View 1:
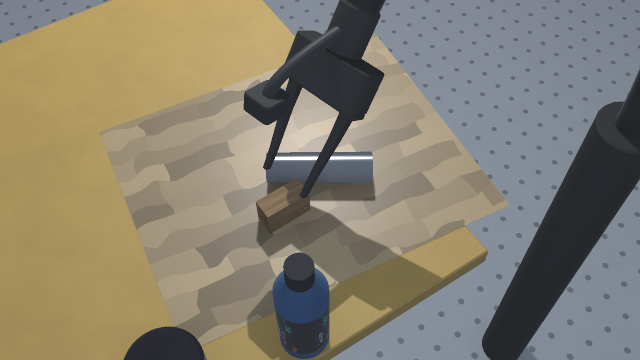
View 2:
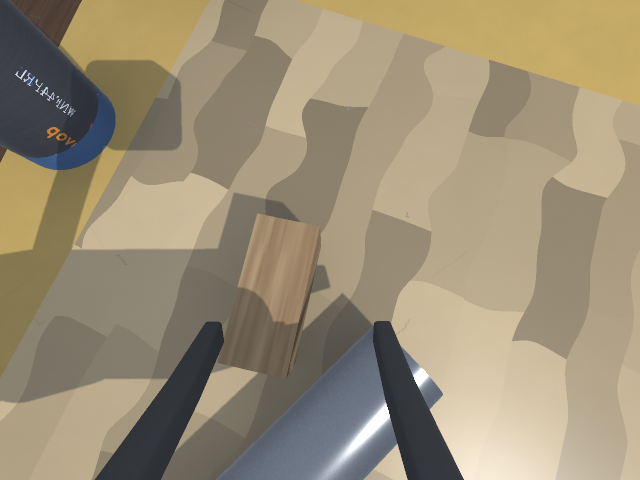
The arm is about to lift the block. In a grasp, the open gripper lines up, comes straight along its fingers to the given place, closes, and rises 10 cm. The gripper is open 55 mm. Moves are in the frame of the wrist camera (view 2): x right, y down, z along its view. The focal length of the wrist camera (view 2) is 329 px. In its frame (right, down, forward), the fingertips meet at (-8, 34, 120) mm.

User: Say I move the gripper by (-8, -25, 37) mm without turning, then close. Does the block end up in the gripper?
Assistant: Yes.

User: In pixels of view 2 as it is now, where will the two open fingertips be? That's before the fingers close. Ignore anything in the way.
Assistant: (229, 259) and (344, 258)

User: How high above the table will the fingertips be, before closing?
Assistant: 13 mm

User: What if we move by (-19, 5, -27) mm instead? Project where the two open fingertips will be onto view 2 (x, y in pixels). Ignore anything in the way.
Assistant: (128, 375) and (322, 375)

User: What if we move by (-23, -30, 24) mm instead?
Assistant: (187, 248) and (312, 248)

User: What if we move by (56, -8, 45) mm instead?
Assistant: (360, 292) and (470, 292)
